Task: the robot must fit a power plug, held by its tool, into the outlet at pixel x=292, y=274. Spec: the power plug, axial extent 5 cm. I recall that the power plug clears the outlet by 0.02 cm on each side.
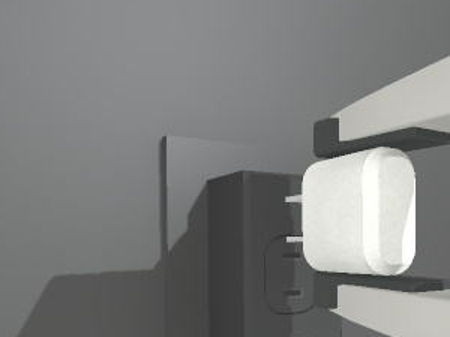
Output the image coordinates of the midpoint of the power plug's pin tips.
(294, 219)
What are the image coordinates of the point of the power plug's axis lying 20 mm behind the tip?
(328, 216)
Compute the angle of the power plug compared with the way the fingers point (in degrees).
2
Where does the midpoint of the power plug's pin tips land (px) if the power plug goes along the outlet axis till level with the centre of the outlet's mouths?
(286, 220)
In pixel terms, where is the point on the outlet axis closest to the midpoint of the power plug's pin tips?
(300, 275)
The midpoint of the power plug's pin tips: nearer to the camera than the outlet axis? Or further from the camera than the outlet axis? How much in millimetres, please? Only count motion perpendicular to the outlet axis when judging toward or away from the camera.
2.3 mm nearer
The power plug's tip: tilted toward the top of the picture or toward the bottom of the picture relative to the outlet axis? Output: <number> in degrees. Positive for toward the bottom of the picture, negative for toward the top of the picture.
0
